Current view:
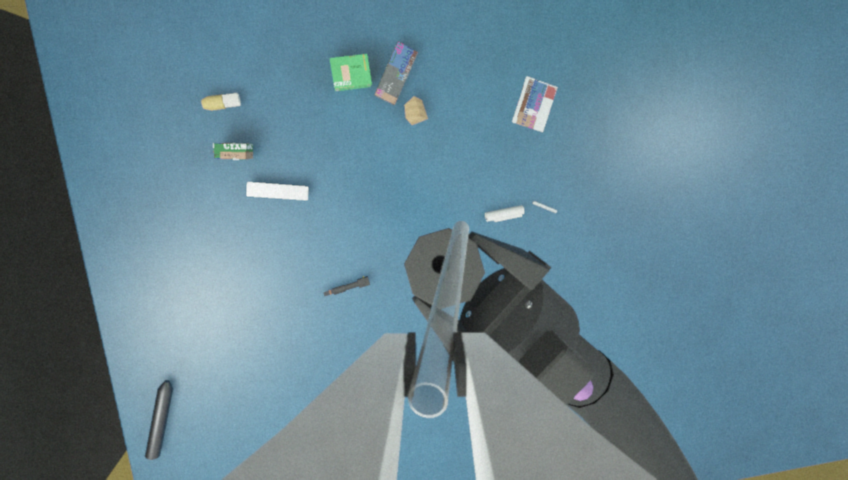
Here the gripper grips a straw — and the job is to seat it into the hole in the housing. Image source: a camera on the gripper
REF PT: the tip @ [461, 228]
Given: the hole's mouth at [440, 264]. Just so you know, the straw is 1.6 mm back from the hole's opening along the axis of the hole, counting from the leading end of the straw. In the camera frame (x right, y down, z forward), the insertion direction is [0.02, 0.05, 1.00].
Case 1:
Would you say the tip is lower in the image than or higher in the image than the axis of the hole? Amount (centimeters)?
2.05 cm higher
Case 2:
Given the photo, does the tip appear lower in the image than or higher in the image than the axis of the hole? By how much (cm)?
2.05 cm higher
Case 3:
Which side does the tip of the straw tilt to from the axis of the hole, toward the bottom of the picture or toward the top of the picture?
Up
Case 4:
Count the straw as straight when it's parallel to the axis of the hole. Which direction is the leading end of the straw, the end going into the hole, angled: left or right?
right
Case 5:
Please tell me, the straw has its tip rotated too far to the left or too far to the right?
Too far to the right.
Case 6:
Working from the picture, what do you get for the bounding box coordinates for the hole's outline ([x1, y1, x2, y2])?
[431, 255, 450, 273]
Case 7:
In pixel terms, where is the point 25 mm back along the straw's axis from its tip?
[458, 240]
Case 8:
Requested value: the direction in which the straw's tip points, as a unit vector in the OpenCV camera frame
[0.12, -0.26, 0.96]
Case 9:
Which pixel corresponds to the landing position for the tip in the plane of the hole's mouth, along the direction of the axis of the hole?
[460, 228]
